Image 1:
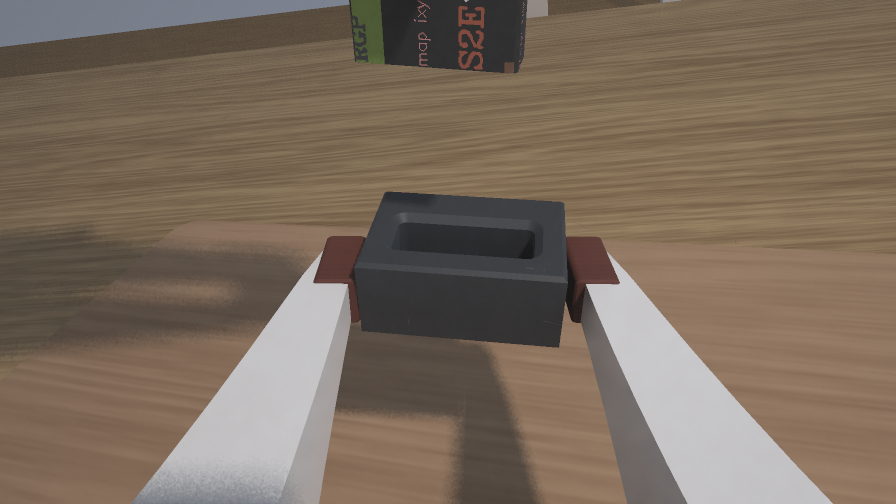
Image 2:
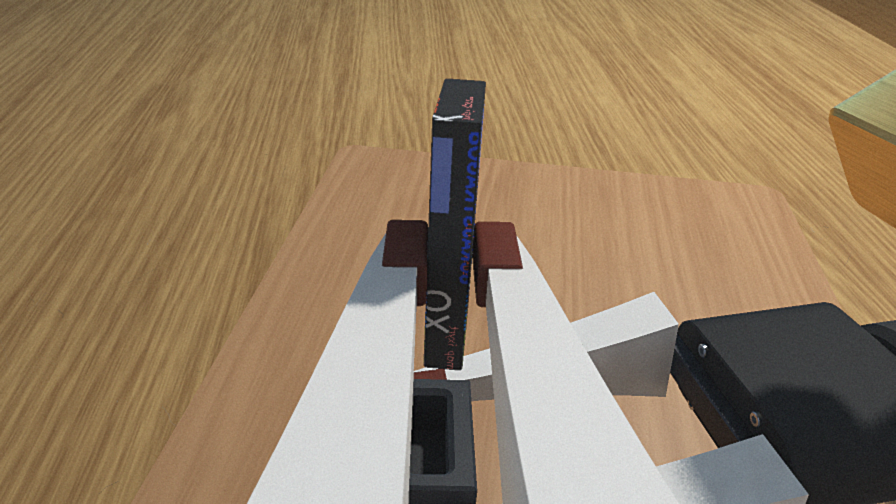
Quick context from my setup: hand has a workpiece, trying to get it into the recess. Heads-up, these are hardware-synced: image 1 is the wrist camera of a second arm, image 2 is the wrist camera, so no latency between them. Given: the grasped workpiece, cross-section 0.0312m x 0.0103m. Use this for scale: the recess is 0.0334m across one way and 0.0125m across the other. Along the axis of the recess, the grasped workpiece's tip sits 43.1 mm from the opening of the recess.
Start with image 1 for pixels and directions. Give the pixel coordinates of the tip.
[439, 58]

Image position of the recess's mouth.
[464, 234]

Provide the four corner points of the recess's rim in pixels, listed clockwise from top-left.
[399, 215], [535, 224], [535, 254], [389, 244]

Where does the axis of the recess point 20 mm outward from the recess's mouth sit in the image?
[464, 158]

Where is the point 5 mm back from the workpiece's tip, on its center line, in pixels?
[439, 32]

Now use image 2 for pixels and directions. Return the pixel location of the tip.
[447, 332]

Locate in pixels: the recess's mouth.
[429, 428]

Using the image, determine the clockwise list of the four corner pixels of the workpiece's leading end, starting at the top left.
[434, 298], [468, 301], [462, 371], [422, 367]

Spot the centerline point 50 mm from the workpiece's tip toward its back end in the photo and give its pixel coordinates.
[457, 167]

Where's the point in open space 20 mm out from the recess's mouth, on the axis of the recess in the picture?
[431, 381]

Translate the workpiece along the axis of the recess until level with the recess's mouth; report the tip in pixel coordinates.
[441, 439]

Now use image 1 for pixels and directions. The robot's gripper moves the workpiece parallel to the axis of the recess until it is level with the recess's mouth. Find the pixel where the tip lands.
[442, 242]

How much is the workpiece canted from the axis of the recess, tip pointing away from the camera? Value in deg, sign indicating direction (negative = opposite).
0

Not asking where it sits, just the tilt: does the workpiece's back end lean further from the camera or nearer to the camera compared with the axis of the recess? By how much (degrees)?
0°

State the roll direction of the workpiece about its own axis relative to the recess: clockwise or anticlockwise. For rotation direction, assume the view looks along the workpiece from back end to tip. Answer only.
clockwise

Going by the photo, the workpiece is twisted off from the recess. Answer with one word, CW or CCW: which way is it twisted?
CW

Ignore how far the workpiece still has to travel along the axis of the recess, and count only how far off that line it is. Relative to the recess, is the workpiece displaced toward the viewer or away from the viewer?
Toward the viewer

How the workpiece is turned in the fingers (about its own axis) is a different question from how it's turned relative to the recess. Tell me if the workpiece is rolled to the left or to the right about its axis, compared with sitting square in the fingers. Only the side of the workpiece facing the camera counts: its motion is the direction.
left

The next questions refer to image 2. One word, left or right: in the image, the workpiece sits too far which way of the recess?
right

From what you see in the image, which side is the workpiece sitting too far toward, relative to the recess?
The right
